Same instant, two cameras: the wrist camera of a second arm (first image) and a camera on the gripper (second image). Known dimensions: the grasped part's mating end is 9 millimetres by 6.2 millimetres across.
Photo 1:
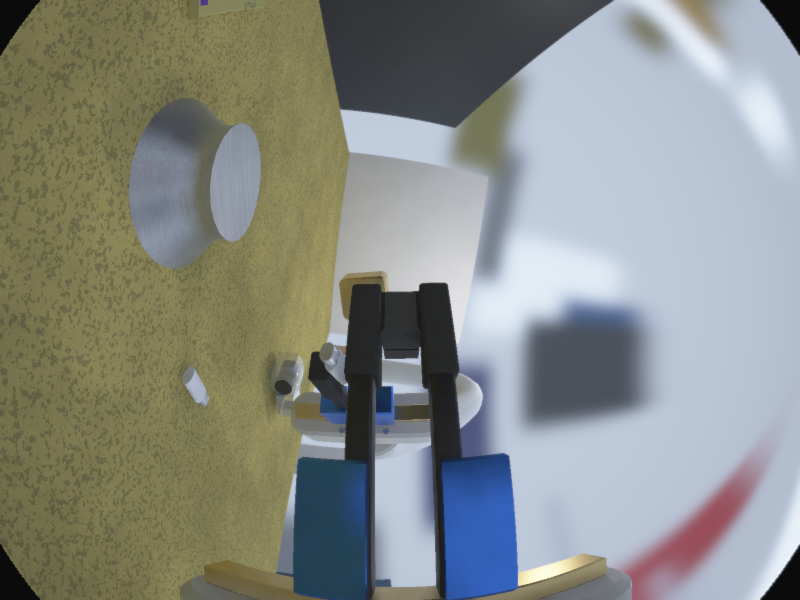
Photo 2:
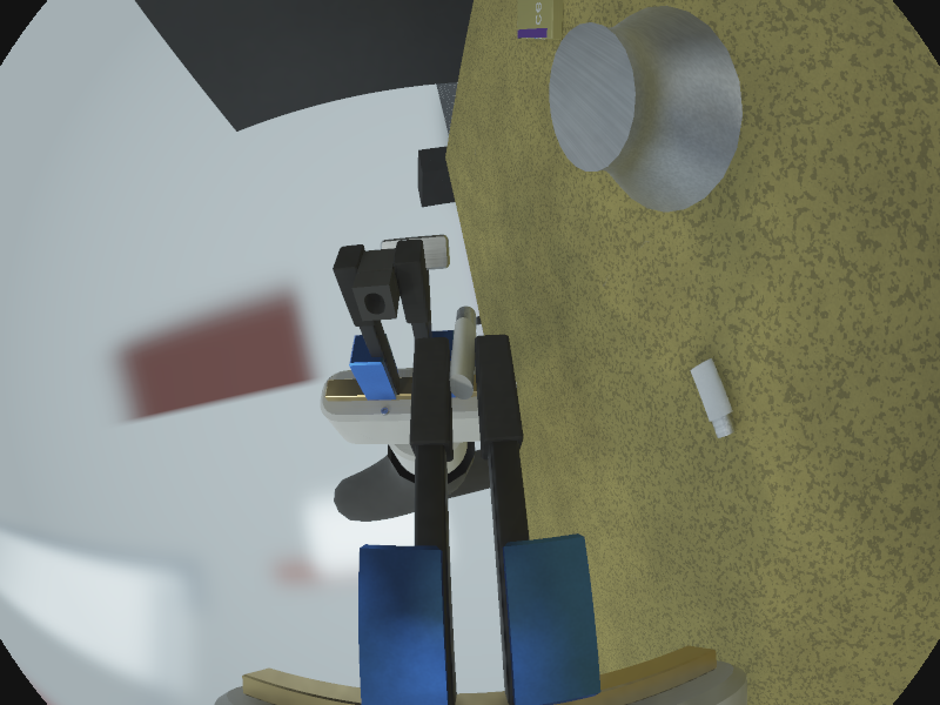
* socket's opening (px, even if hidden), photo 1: [401, 340]
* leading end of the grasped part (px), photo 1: [326, 351]
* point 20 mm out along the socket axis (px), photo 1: [401, 358]
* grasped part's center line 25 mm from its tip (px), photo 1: [343, 370]
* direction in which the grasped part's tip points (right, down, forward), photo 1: [-0.11, -0.54, -0.83]
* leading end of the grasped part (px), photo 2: [466, 315]
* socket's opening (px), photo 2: [374, 303]
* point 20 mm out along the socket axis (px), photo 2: [366, 347]
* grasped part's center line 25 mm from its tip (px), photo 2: [461, 377]
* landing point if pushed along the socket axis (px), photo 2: [466, 302]
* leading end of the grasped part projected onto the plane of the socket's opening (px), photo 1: [322, 345]

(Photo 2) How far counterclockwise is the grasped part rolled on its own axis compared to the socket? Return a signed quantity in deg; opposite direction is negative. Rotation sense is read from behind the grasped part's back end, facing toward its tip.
7.7

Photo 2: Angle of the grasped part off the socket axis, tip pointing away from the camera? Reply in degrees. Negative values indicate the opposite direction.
-1.0

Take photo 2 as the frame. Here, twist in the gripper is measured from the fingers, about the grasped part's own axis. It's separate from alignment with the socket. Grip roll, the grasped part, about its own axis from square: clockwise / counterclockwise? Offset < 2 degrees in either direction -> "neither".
counterclockwise

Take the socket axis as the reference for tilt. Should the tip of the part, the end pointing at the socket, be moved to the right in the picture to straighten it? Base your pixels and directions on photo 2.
No

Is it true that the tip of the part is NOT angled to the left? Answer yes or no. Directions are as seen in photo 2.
yes

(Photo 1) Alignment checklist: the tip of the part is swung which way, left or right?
left

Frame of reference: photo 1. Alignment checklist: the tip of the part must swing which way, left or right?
right
